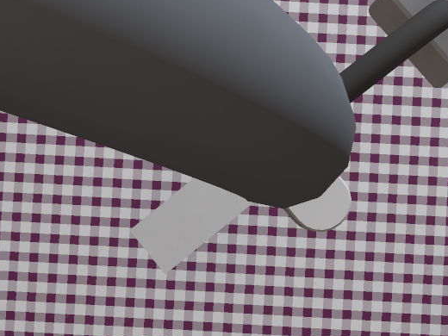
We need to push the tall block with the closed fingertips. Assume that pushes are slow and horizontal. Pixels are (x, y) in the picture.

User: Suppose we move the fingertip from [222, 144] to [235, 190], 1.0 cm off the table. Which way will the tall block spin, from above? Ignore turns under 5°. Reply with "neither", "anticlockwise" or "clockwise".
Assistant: clockwise
